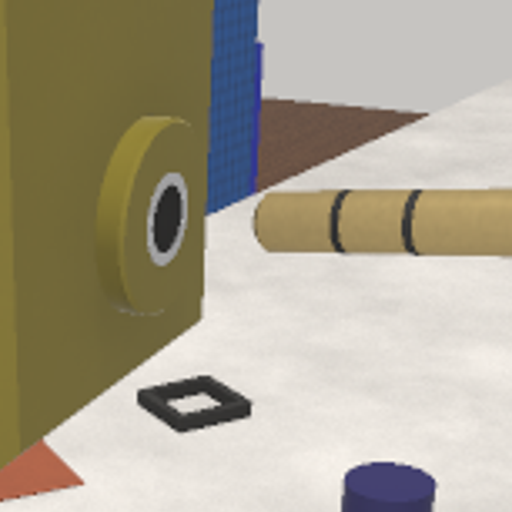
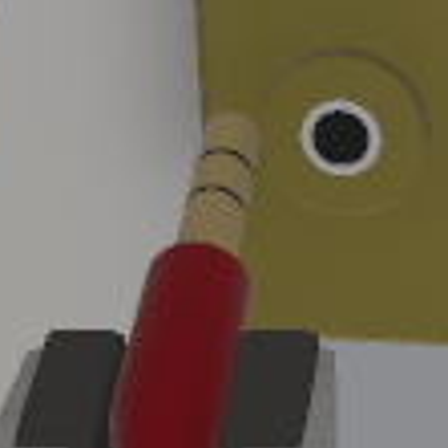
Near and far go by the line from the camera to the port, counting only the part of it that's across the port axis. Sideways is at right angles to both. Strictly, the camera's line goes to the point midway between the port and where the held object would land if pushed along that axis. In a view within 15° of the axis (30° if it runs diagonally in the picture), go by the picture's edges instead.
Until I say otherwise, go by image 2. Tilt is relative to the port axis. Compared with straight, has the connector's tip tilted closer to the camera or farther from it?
Closer to the camera.

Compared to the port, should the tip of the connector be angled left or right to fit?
Right.

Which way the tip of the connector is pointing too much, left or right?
It points too much to the left.

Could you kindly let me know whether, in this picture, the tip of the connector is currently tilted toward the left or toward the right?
The tip is tilted toward the left.

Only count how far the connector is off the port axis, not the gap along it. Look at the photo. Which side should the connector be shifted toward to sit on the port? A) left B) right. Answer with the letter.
B
